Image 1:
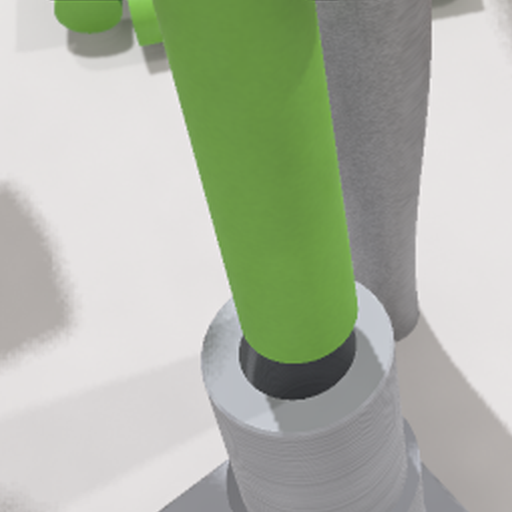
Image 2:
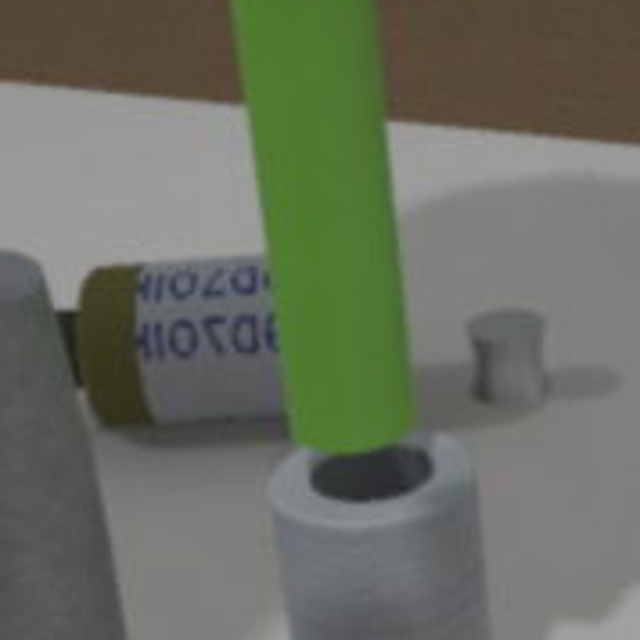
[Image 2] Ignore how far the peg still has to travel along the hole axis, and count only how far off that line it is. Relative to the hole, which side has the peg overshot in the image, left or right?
Left
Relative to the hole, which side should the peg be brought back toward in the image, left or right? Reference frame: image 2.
Right
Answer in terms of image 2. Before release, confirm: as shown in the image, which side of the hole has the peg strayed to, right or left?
Left
